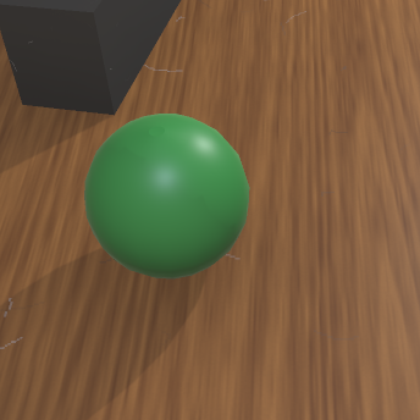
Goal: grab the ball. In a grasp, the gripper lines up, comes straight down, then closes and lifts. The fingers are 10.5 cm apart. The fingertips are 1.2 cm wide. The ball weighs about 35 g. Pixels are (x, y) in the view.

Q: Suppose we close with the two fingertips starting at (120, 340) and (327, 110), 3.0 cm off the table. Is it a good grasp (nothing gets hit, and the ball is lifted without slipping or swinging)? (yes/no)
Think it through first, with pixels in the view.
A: Way in: clear.
The fingers overlap it by 0.8 cm from their tips.
They meet a corner or a slope.
That's too steep for friction to hold.
Answer: no
